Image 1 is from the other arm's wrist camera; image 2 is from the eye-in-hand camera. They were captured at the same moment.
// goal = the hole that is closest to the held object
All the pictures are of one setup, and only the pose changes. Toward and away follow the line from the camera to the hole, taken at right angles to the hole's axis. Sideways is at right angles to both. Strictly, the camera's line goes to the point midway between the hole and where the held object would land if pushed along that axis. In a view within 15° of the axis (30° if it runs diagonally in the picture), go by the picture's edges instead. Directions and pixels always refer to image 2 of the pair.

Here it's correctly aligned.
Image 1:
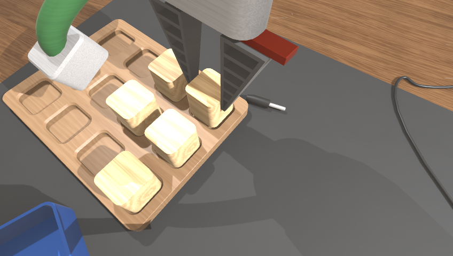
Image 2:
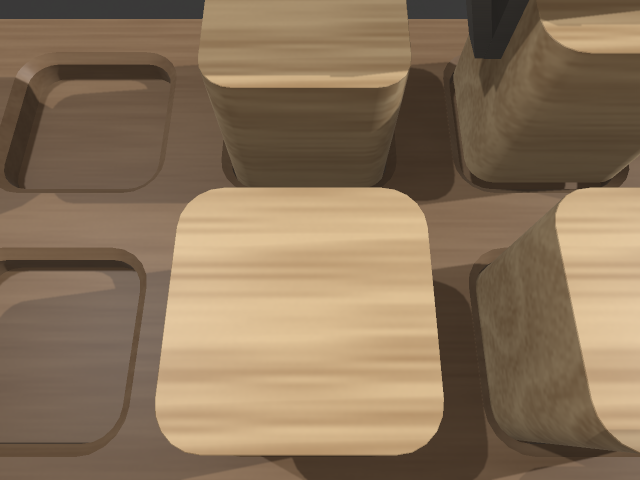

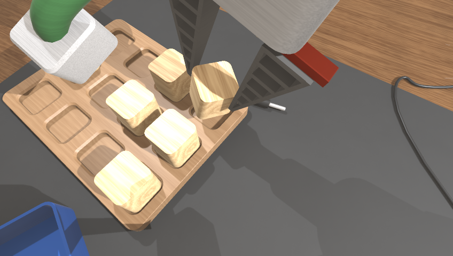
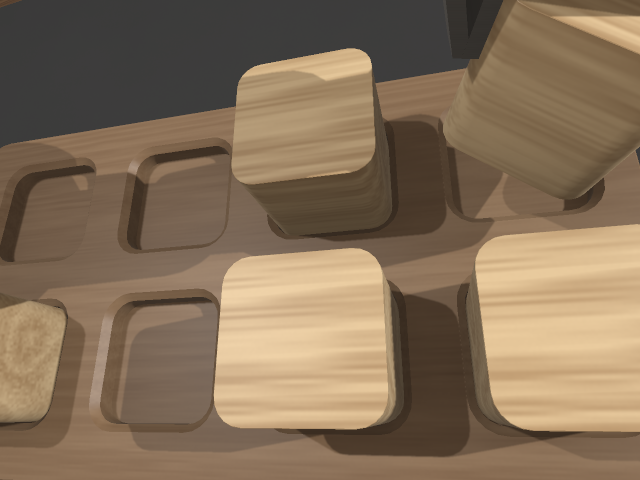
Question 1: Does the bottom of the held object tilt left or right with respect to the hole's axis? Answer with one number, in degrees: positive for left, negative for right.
13
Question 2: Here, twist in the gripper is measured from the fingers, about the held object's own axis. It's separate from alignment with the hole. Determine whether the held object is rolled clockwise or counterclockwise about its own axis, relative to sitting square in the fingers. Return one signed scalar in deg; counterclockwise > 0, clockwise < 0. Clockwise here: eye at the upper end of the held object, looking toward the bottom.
-32
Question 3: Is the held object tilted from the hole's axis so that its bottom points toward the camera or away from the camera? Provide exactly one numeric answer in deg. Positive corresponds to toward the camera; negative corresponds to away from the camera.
6
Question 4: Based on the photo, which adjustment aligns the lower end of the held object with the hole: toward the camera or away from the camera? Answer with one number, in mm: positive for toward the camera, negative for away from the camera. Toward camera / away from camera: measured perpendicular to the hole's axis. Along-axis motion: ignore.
-2
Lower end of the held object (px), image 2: (533,117)
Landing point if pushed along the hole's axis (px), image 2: (520,158)

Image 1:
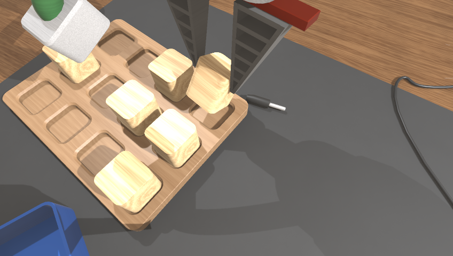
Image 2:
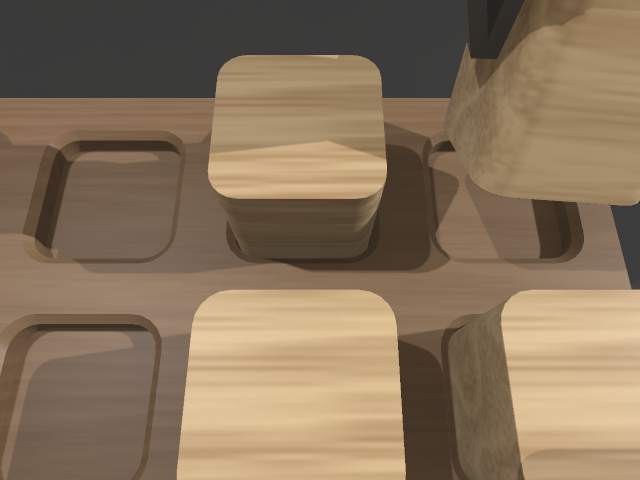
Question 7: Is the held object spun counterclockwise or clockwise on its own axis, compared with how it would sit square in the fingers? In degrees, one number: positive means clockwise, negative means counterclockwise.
-2
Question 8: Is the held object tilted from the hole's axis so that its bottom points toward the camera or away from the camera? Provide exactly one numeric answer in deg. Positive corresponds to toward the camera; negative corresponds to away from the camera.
27
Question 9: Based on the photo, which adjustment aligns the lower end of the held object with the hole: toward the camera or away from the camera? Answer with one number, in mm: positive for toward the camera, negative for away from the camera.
-3
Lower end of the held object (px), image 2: (532,157)
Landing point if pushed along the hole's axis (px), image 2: (496,200)

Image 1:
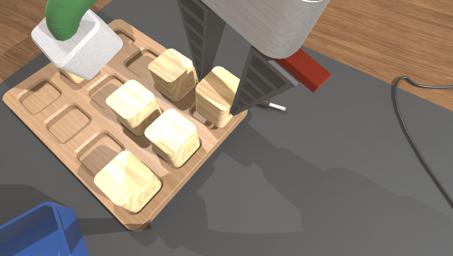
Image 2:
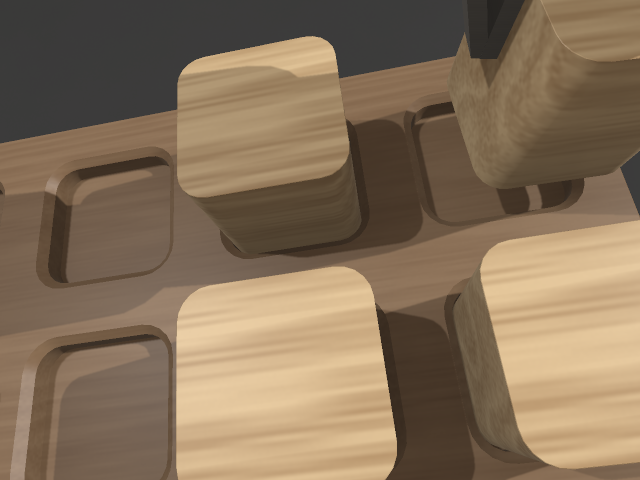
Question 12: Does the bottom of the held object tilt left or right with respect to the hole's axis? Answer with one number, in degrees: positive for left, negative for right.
7
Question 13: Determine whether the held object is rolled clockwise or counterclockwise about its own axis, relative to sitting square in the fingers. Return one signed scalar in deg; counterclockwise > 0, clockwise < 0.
9
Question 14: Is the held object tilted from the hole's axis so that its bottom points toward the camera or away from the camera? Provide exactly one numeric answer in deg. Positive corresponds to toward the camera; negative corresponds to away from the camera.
5
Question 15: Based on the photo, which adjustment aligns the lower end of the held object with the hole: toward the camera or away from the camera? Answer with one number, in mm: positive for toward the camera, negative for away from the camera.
5
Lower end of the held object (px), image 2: (531,117)
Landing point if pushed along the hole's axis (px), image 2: (520,141)

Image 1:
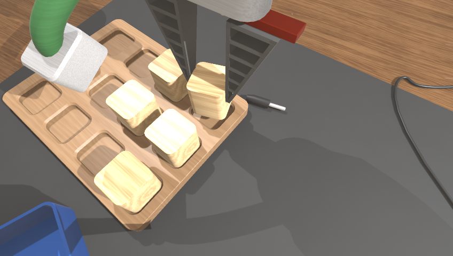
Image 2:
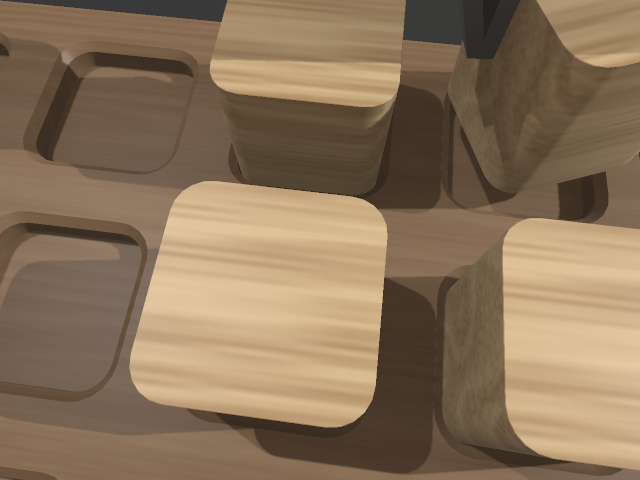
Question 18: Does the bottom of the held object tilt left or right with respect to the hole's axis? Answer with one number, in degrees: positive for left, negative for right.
-2
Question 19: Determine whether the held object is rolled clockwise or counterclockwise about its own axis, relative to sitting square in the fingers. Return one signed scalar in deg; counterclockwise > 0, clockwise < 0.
14
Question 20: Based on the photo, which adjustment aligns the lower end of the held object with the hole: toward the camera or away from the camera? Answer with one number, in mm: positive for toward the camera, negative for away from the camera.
2
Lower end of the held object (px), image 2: (536,117)
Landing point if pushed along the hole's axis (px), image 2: (522,137)

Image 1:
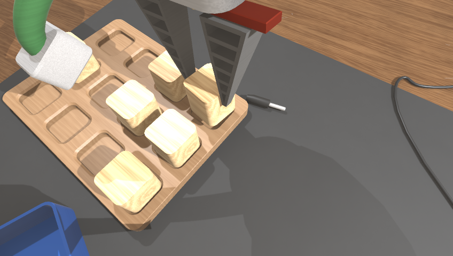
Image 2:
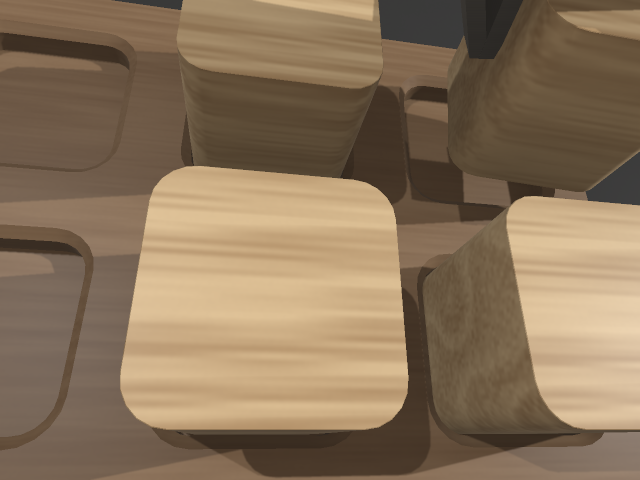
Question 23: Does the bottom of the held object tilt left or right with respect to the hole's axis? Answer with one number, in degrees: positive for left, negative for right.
-3
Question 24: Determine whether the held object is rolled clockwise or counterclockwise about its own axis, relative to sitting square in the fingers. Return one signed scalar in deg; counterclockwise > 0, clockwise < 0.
-6
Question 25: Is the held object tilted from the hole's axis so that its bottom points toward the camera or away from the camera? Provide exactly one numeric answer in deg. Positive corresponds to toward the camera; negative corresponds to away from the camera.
-2
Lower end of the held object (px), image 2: (519,120)
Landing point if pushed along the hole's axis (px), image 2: (494,149)
